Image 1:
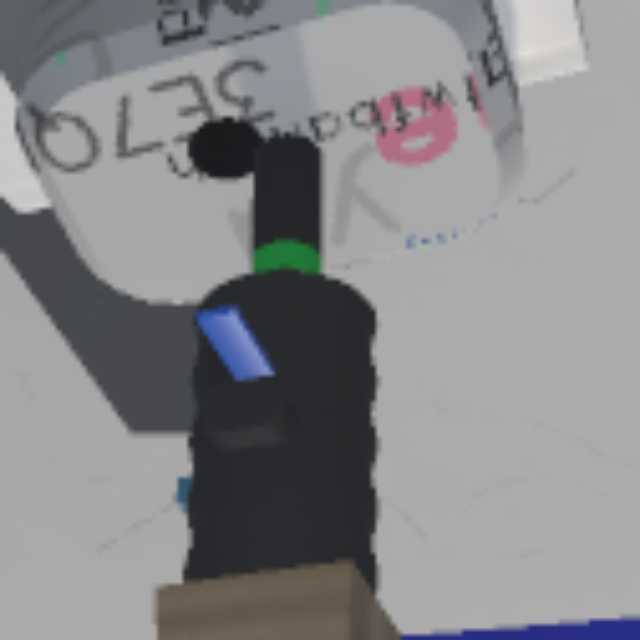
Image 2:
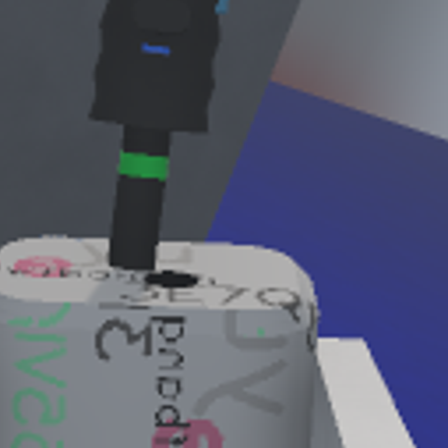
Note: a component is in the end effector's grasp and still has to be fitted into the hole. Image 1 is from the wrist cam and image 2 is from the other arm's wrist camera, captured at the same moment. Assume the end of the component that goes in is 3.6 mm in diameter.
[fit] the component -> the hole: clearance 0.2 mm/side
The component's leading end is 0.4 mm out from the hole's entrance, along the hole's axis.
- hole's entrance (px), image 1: (227, 149)
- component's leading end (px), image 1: (288, 154)
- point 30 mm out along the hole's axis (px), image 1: (217, 604)
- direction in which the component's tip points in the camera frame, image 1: [0.02, -0.90, 0.44]
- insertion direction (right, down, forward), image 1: [0.00, -0.79, 0.61]
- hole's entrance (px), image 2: (171, 279)
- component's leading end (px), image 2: (130, 267)
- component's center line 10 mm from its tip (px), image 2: (147, 134)
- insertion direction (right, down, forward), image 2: [-0.04, 0.98, 0.17]
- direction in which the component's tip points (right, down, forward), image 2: [-0.12, 0.99, -0.02]
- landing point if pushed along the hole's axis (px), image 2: (130, 273)
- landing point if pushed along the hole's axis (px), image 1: (288, 149)
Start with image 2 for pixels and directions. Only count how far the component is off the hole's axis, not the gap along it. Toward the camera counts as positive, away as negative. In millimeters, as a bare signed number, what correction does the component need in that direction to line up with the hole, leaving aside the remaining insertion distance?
1.0
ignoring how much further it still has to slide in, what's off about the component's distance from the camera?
it's too far
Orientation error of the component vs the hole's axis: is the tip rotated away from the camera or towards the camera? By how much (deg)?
11° towards
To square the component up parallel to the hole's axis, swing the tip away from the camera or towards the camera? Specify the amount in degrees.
11° away
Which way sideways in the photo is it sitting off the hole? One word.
left
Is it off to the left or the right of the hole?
left
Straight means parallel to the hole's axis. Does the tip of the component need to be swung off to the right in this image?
Yes.
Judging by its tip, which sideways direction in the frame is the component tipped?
Left
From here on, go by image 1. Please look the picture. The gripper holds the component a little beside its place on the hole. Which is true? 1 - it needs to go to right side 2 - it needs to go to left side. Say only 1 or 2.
2
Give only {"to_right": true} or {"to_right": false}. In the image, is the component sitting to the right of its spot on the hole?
{"to_right": true}
